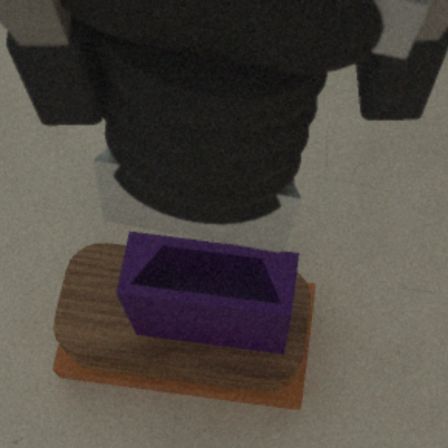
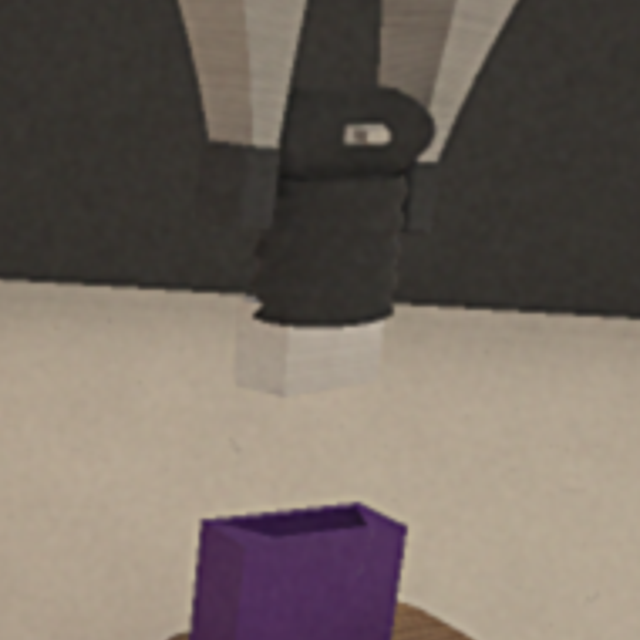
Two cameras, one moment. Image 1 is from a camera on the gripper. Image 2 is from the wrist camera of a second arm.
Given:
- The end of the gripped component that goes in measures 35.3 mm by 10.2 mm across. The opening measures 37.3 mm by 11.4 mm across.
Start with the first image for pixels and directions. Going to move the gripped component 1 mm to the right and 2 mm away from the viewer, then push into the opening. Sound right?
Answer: No. Swing the gripped component's back end 7° to the left and 3° toward the viewer, pivoting on its bottom. Then make that move, and guide it straight in.
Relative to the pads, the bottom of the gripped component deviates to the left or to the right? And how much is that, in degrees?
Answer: 7° left
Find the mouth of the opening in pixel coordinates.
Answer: (208,272)
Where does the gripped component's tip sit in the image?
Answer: (198,216)
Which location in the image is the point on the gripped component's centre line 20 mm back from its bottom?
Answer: (204,148)
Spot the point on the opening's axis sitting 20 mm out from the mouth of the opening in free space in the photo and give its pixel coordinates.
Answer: (203,232)
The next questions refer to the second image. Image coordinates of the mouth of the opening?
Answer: (306,522)
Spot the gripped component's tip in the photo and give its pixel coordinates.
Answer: (316,382)
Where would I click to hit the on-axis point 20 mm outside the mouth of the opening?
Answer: (317,432)
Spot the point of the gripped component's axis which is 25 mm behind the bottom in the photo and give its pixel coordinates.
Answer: (326,264)
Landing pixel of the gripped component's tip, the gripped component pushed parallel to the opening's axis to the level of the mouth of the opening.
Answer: (300,519)
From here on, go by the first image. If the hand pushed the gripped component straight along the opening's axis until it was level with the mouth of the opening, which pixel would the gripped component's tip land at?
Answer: (207,281)
